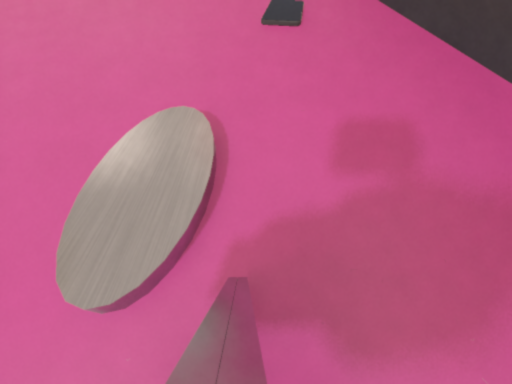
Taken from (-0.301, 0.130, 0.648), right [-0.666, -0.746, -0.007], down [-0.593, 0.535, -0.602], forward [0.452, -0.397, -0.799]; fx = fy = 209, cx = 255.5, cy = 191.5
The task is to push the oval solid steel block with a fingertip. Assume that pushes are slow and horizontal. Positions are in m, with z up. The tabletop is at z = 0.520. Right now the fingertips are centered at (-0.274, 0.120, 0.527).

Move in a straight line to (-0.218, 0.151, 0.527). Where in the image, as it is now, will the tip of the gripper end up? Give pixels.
(139, 250)

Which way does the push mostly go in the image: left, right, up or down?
left

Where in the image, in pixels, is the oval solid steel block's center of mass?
(154, 178)

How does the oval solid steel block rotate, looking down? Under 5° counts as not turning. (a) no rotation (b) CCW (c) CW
c

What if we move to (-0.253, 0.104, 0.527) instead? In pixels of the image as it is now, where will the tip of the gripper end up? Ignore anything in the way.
(237, 241)

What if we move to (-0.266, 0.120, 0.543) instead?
(225, 267)

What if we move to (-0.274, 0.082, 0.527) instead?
(286, 243)

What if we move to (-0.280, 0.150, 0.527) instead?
(194, 344)
